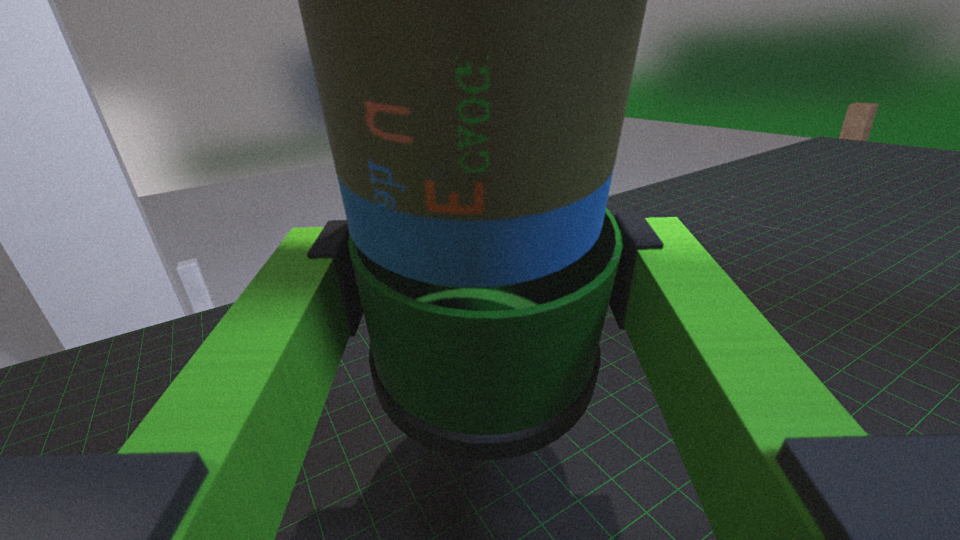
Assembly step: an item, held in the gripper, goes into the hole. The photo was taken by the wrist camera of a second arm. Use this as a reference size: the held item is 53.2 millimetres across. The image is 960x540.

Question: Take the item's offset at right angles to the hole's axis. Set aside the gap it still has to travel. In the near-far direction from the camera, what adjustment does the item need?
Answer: Move it farther from the camera.
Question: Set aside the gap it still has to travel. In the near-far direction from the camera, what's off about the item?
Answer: It's too near the camera.
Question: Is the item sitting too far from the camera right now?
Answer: No
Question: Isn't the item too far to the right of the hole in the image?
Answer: No
